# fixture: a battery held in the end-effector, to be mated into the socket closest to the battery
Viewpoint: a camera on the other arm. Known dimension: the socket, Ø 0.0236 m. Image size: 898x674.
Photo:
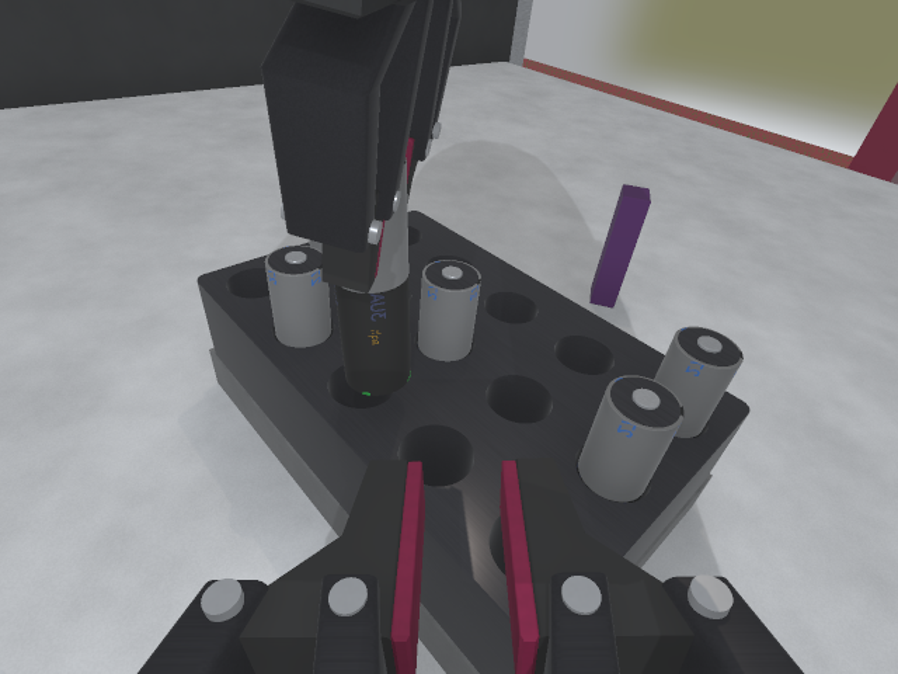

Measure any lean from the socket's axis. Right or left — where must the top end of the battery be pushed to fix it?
It must be pushed to the right.
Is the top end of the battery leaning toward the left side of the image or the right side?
Left side
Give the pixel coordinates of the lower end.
[378, 373]
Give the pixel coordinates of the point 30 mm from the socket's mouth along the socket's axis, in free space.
[360, 314]
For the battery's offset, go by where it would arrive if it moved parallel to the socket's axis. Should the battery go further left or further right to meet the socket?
left
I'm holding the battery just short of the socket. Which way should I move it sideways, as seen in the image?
Left.
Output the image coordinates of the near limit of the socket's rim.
[362, 408]
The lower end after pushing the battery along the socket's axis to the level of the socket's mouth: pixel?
[378, 398]
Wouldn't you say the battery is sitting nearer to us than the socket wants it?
Yes
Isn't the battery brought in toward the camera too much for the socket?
Yes
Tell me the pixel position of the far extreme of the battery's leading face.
[377, 353]
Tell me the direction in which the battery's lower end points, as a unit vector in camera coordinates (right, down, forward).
[-0.03, 0.79, 0.62]
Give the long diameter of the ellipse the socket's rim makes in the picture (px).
69
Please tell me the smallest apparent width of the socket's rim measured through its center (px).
47
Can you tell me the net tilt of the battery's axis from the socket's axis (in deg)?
3.4
